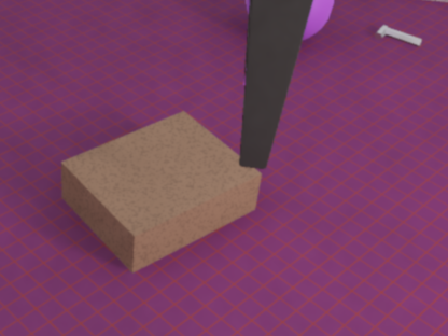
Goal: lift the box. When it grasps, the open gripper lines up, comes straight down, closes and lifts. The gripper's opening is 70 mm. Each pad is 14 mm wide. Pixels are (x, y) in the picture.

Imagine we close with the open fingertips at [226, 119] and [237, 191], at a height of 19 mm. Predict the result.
A finger hits the box on the way in.
